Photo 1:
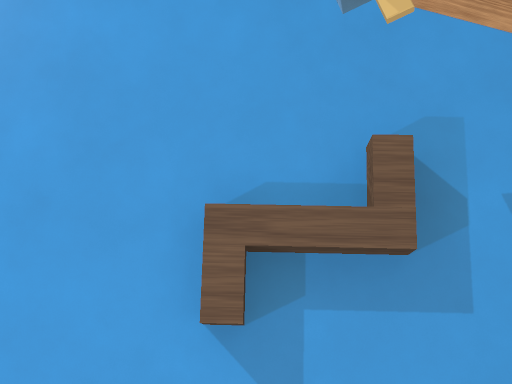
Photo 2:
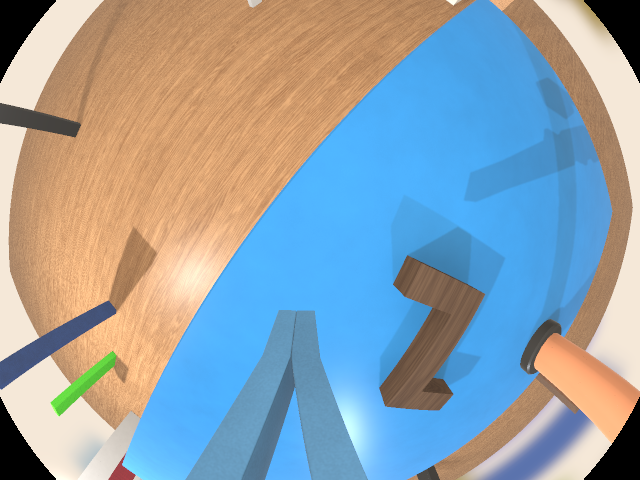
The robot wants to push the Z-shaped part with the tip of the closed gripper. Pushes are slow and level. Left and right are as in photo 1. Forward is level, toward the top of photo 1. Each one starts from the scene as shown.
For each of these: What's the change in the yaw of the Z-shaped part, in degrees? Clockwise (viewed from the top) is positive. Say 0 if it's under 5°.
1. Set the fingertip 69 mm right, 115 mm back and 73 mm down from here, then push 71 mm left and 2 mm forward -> -12
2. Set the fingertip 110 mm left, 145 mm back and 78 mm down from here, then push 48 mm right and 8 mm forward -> 0
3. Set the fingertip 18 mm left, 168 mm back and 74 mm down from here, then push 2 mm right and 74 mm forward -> -22
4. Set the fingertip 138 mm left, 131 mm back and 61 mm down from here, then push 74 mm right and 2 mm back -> 0
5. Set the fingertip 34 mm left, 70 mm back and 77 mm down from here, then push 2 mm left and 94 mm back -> -29
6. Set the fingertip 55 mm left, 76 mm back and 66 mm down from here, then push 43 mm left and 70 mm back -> -19
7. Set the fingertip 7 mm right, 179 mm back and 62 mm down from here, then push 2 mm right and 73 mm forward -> -27
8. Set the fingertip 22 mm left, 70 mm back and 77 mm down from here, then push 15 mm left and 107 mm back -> -25
